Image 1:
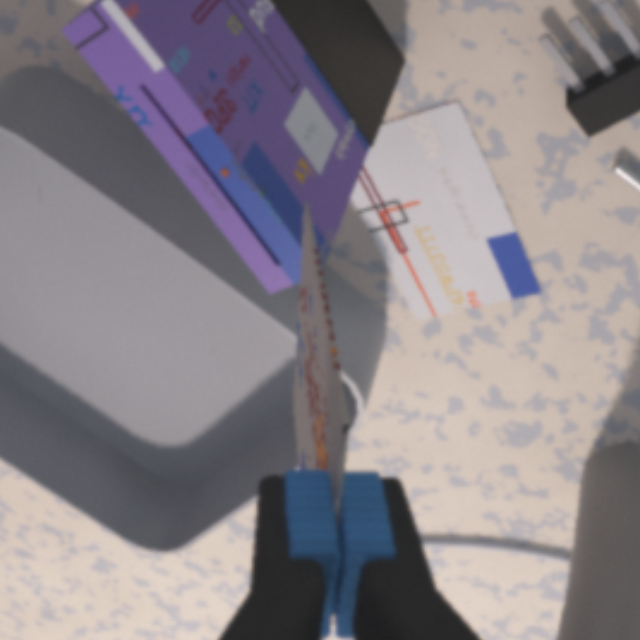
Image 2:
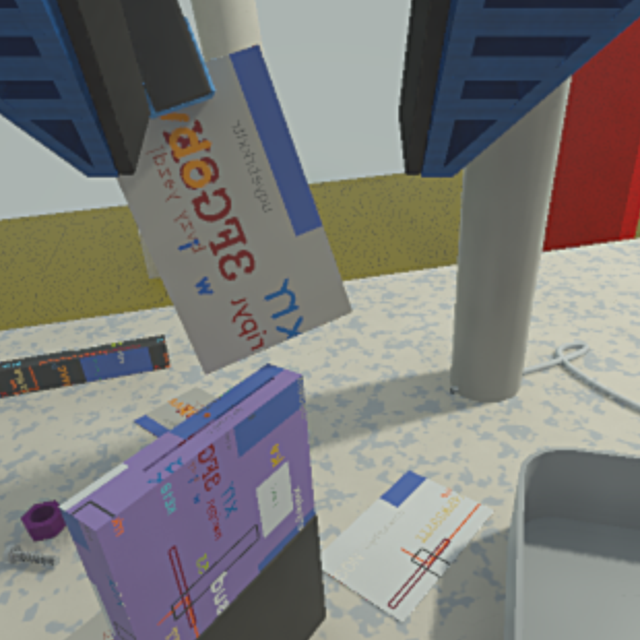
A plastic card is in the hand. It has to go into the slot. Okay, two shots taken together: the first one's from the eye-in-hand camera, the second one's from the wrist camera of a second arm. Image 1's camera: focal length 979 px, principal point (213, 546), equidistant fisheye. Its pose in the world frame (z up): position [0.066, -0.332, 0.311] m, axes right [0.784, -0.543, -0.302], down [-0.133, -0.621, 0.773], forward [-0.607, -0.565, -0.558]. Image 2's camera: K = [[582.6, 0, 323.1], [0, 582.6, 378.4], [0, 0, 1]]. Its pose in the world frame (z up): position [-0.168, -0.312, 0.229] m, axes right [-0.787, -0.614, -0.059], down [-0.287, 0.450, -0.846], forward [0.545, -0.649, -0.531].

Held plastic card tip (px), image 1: (300, 308)
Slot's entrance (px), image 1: (213, 177)
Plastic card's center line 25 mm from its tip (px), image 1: (307, 363)
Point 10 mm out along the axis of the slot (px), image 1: (199, 200)
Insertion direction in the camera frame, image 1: [0.30, -0.77, 0.56]
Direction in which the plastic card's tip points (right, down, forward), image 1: [0.01, -0.67, 0.74]
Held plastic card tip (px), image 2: (280, 342)
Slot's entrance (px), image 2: (215, 419)
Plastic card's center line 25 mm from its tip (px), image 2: (252, 272)
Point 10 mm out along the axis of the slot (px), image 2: (210, 391)
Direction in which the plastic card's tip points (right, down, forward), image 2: [0.34, 0.89, 0.31]
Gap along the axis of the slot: 8.1 mm
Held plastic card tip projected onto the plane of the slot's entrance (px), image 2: (282, 363)
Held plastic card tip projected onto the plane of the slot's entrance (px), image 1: (308, 288)
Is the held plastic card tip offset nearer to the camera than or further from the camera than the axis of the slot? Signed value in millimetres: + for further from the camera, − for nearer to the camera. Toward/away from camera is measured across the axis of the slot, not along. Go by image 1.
+17.7
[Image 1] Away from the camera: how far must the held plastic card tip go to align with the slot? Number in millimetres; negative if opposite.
-17.7
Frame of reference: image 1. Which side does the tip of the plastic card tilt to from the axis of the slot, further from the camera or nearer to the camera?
Further
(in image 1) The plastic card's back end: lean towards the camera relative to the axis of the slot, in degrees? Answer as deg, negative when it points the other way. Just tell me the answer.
+17.2
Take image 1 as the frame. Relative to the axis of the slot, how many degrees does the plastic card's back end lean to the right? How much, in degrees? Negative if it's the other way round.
+11.7
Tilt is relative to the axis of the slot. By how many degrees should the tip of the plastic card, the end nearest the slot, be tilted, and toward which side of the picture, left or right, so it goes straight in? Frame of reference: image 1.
11.7° to the right
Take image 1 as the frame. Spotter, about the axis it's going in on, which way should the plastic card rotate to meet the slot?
Counterclockwise
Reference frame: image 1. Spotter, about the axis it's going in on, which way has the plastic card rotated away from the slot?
Clockwise
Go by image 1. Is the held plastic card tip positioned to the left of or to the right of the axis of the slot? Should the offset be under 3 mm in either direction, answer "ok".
Right
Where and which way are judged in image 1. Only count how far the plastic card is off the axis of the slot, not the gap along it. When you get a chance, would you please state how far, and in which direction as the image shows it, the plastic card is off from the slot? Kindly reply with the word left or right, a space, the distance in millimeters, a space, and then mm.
right 31.1 mm
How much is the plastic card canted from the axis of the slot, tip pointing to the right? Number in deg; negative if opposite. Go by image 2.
+14.0
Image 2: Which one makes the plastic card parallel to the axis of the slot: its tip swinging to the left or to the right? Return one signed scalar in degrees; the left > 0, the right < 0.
+14.0
